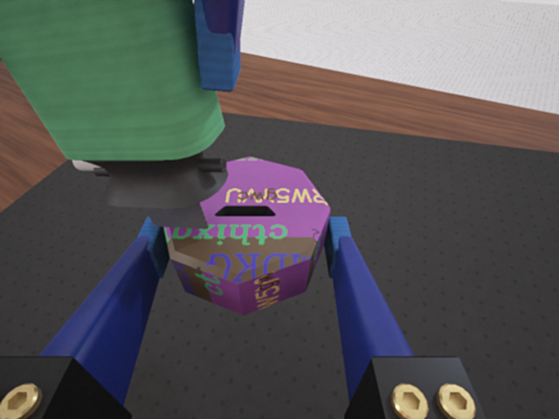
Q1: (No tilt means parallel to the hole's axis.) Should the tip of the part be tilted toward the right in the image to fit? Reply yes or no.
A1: no

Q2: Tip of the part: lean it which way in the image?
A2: Left

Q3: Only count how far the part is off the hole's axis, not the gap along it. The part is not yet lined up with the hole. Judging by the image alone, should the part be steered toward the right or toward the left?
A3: Toward the right

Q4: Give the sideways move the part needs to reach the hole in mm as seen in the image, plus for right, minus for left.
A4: +20 mm

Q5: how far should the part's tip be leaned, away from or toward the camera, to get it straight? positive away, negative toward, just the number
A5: +9°

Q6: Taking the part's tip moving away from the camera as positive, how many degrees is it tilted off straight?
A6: -9°

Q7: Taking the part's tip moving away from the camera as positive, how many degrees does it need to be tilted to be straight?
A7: 9°

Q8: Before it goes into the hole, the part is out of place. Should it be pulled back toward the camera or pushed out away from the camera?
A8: Pushed out

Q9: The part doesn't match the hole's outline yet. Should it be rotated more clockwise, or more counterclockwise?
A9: It should be rotated more counterclockwise.

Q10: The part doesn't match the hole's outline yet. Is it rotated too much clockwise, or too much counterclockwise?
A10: It's rotated too much clockwise.

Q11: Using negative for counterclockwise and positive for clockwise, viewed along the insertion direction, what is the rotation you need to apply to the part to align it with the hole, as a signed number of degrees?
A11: -12°
